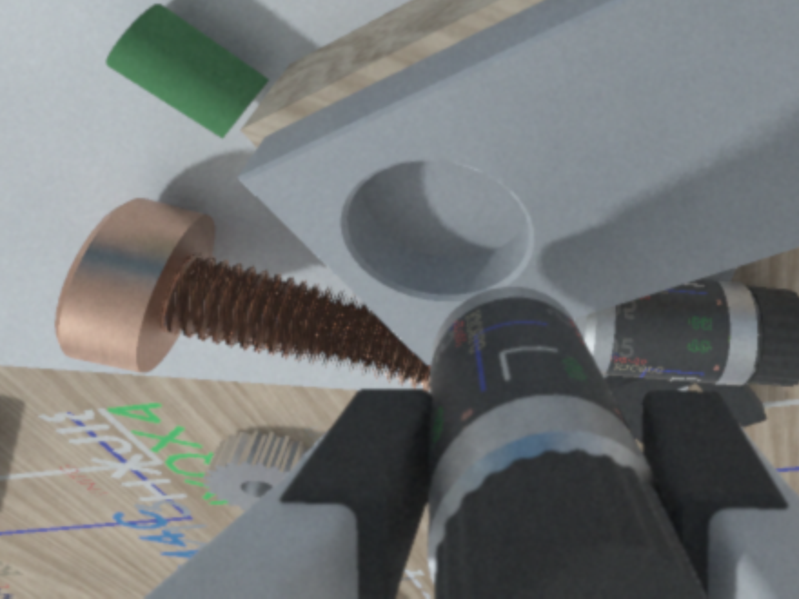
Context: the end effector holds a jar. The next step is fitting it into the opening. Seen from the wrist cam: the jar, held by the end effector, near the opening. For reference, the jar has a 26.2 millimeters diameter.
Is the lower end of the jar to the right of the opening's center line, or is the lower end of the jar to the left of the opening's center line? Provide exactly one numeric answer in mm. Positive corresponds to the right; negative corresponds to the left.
14.6

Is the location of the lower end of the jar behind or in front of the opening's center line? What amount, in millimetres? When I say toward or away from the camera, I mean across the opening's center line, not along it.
Behind, 13.5 mm

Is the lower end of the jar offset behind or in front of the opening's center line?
Behind

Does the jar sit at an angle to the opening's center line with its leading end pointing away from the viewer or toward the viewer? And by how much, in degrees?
Away, 27 degrees

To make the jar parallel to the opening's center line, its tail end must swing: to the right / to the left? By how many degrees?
Left, 6 degrees

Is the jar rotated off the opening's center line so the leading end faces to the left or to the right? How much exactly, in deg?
Left, 6 degrees

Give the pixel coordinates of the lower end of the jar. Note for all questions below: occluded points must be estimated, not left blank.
(506, 353)

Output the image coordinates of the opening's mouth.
(438, 237)

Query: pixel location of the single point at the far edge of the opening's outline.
(433, 297)

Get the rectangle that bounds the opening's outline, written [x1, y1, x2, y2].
[345, 164, 528, 298]

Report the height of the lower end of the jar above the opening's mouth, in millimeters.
12.4 mm

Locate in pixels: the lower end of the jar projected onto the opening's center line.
(426, 290)

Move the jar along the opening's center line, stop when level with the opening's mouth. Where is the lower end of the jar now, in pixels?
(510, 298)

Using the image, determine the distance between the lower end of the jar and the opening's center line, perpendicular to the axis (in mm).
19.9 mm

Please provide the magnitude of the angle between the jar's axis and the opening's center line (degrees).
28 degrees
